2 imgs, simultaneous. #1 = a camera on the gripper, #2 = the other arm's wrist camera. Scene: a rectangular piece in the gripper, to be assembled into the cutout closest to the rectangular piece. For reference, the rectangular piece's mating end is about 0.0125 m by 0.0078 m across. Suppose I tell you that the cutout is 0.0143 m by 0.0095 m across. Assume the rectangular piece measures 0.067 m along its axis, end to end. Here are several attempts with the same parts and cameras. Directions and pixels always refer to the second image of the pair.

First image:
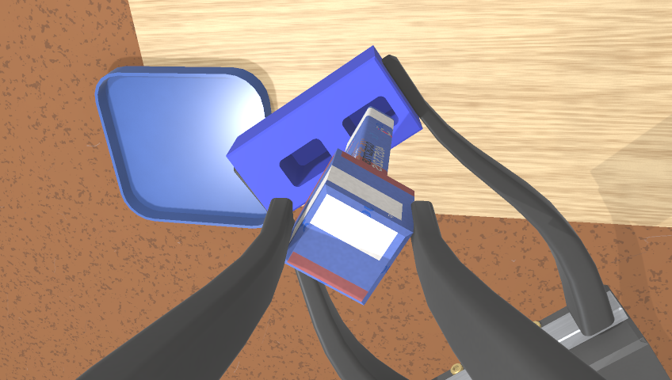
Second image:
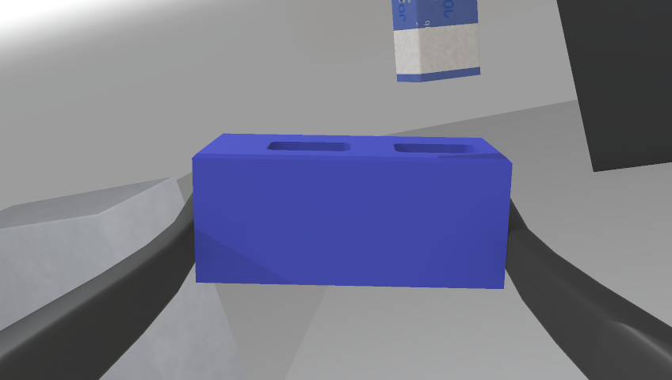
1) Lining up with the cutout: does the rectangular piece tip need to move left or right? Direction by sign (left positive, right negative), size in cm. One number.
0.0
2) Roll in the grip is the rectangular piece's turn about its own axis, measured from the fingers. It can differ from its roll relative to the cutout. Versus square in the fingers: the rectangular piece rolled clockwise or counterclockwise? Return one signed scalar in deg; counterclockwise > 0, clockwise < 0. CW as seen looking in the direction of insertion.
-28
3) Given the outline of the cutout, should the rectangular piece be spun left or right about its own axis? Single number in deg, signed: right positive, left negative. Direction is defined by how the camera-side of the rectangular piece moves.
-27
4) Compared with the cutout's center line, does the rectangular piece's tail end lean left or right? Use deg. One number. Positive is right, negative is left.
-6
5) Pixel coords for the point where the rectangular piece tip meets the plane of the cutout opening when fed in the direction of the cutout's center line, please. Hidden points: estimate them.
(435, 148)

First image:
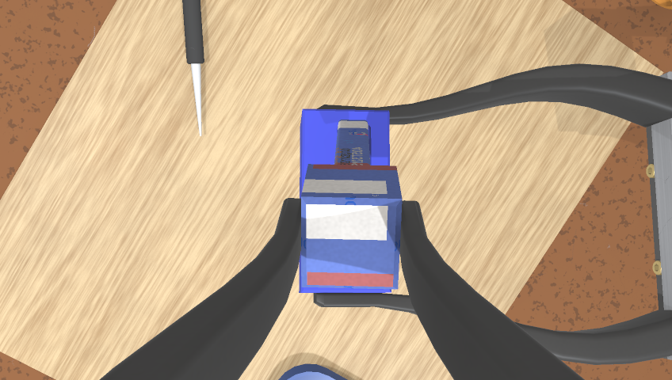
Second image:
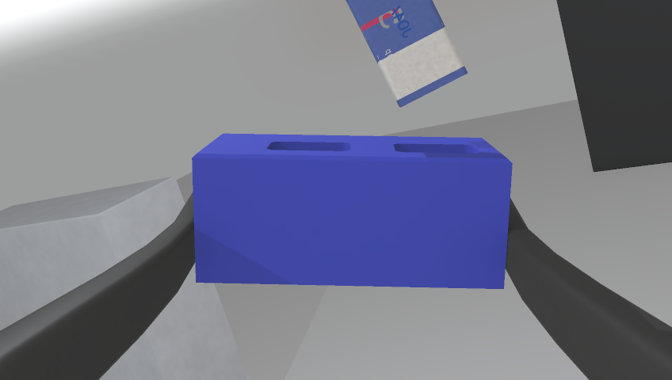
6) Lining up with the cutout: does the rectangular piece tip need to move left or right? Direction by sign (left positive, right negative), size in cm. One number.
-0.1
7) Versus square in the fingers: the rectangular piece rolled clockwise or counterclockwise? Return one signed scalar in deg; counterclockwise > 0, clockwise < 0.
0
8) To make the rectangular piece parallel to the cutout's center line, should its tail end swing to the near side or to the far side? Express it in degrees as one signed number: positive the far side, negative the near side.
-3
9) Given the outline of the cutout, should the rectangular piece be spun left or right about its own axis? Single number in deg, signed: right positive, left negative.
0
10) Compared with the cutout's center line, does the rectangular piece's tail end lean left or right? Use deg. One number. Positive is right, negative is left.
-29
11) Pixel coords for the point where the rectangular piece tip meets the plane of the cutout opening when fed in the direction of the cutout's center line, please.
(430, 146)

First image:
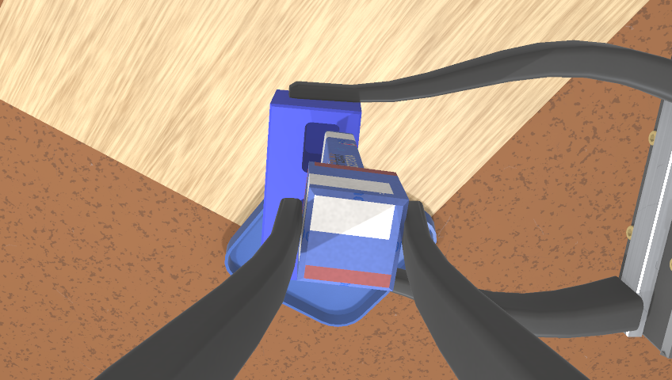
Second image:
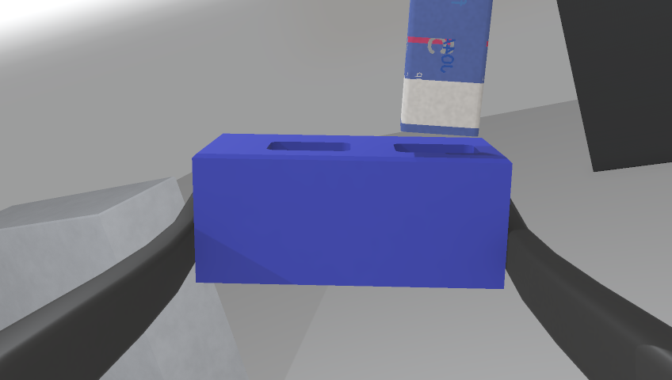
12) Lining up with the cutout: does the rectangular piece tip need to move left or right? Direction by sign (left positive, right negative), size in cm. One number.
0.0
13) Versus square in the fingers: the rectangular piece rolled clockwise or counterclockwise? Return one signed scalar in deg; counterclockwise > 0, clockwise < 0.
-7
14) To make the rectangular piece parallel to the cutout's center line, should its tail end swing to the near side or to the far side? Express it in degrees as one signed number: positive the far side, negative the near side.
2
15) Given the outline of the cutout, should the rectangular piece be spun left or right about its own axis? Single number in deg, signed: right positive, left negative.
3
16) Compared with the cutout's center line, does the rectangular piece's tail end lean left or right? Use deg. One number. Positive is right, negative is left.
3
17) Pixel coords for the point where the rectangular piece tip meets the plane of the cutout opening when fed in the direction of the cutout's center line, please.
(437, 152)
